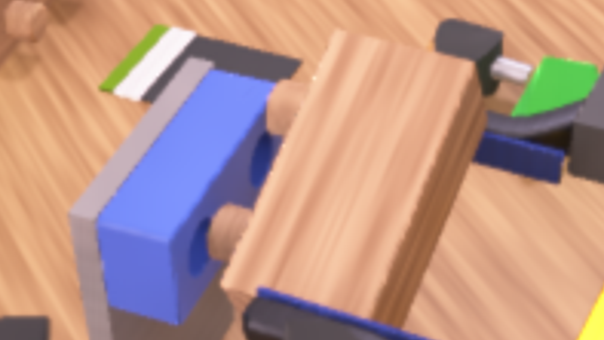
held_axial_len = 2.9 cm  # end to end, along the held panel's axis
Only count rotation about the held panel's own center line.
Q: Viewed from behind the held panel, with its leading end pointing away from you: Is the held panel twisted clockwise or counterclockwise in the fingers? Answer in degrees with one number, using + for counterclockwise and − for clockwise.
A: +25
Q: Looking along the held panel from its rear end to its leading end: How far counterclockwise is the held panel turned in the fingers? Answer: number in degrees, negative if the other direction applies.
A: +25
